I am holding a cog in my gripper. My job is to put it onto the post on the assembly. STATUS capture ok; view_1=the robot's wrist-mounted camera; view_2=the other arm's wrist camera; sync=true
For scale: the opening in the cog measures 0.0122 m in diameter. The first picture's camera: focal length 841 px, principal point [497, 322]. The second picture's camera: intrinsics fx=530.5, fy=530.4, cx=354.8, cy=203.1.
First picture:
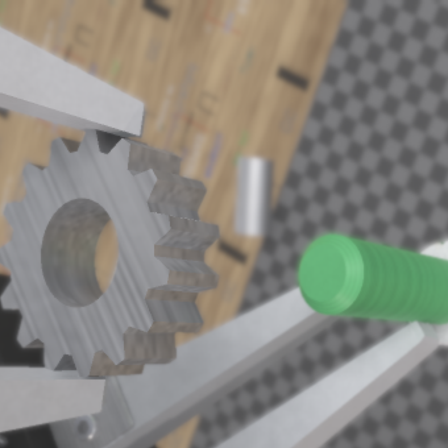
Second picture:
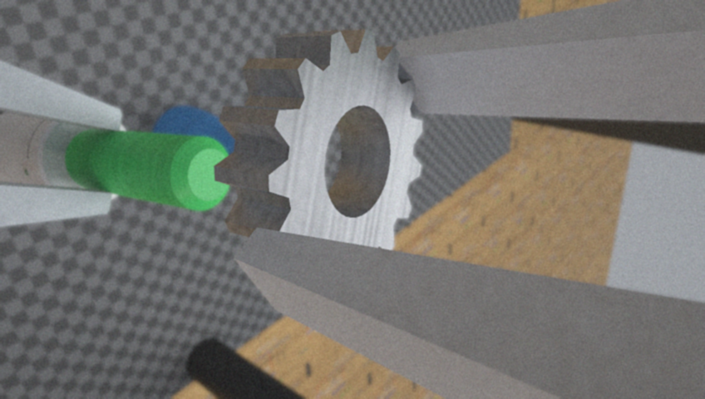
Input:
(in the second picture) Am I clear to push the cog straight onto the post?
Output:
Not yet. Shift the cog 4 mm down in the image and 7 mm away from the camera. Then push it straight on.
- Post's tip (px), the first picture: [322, 273]
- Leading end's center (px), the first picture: [131, 259]
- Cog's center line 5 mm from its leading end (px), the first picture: [96, 254]
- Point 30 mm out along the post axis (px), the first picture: [152, 246]
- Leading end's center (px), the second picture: [308, 155]
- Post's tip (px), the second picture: [210, 174]
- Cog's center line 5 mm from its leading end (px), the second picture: [343, 160]
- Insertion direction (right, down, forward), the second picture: [-0.81, -0.12, 0.58]
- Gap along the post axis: 26 mm
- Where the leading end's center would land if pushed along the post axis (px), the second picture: [173, 143]
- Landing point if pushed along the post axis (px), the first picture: [277, 279]
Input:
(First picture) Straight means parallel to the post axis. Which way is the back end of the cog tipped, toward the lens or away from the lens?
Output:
Toward the lens
